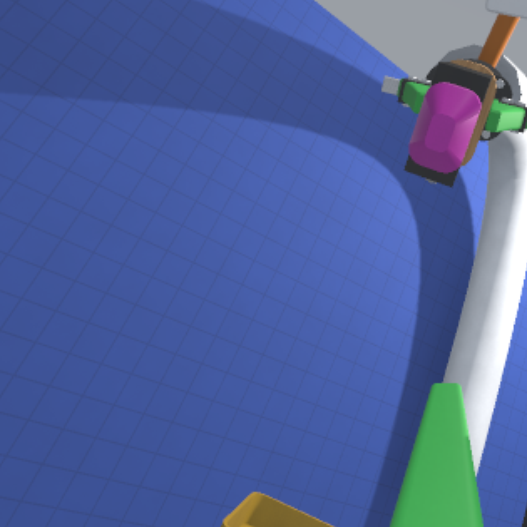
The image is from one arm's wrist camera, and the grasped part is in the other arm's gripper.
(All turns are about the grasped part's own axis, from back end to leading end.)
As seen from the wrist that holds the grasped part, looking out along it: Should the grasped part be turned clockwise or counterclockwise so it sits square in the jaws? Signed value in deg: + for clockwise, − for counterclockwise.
4.8
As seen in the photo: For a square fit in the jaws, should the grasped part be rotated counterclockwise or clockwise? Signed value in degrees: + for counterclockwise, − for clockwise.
4.8
